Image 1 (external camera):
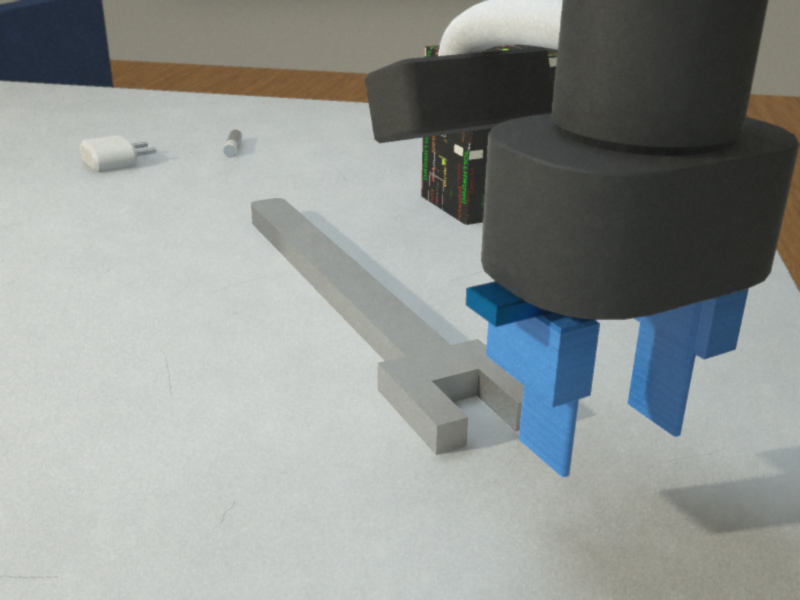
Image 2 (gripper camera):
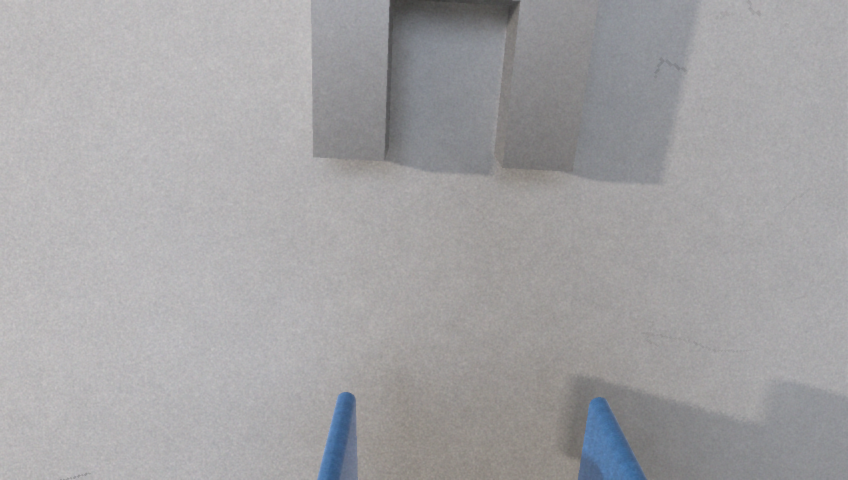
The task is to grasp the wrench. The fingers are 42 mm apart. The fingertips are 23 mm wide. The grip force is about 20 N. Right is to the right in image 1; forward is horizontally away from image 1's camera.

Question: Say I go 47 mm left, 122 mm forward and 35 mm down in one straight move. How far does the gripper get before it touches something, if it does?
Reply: About 70 mm
